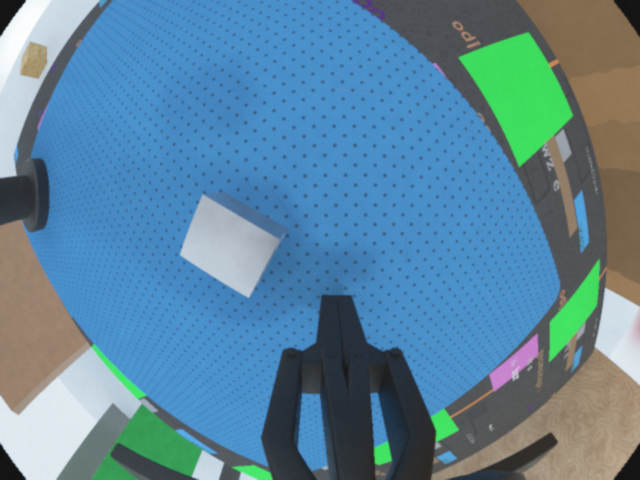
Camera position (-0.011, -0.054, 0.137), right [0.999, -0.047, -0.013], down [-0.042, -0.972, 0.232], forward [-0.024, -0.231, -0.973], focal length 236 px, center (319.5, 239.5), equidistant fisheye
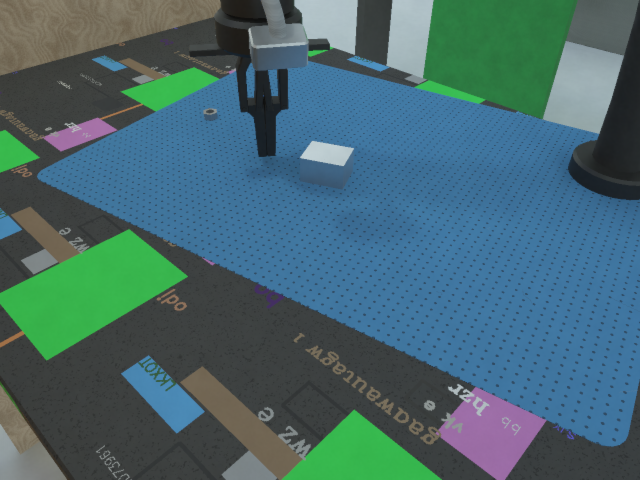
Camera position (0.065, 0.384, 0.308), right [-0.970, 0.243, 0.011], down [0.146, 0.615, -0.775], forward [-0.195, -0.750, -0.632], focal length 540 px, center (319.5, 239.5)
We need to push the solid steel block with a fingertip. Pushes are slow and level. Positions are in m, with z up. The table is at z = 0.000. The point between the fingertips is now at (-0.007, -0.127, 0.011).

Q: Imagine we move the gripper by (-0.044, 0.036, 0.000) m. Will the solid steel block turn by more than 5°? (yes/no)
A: no

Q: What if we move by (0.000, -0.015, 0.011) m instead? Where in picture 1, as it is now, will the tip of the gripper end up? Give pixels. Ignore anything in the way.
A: (337, 338)
